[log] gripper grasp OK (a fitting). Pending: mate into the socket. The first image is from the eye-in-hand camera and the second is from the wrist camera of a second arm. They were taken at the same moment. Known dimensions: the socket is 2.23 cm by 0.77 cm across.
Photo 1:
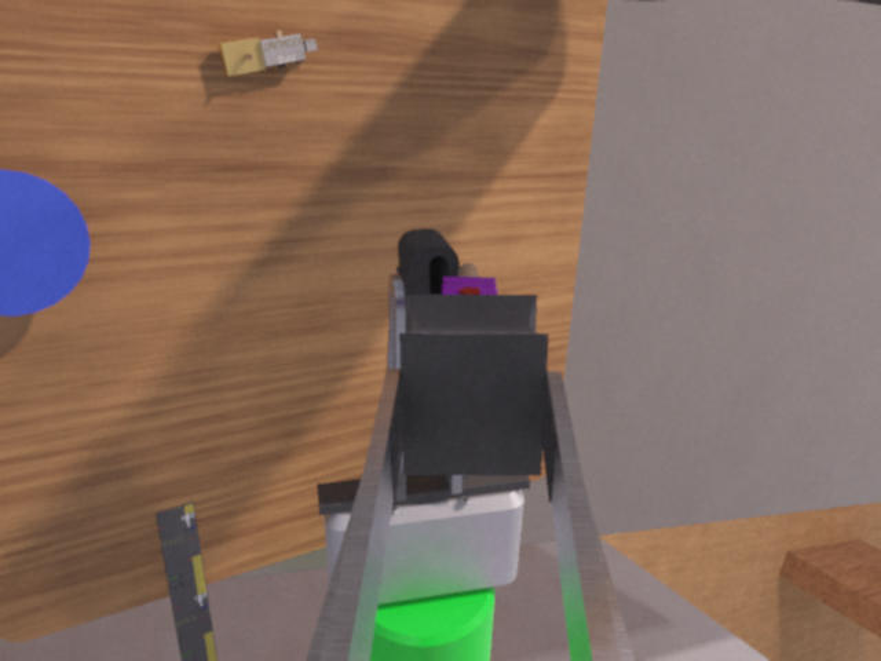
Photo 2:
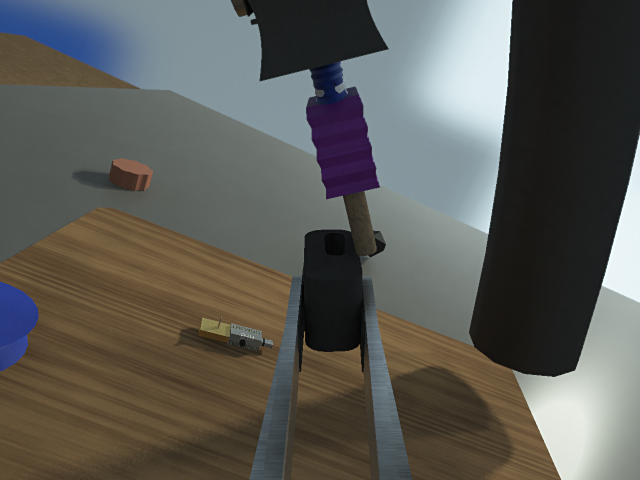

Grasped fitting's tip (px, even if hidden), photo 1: [468, 289]
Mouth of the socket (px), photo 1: [439, 283]
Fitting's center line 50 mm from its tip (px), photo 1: [470, 340]
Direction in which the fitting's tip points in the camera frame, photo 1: [0.02, -0.38, 0.92]
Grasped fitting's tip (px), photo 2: [365, 244]
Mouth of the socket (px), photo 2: [335, 243]
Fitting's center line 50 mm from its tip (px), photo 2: [335, 109]
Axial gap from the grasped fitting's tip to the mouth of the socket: 1 mm
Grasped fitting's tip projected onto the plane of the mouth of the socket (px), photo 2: [365, 246]
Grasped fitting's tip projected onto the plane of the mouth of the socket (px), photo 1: [467, 288]
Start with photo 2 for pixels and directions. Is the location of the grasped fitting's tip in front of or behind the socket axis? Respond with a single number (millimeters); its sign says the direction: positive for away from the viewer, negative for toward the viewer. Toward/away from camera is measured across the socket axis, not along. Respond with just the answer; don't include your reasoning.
-2
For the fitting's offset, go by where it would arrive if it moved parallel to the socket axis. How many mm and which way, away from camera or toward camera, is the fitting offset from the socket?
2 mm toward the camera.
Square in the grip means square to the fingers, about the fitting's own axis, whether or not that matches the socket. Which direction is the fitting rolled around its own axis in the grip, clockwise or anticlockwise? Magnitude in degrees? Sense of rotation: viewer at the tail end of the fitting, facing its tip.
0°
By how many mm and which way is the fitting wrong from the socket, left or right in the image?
11 mm right
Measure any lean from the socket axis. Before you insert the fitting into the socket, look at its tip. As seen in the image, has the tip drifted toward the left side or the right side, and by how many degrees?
The right side, 13 degrees
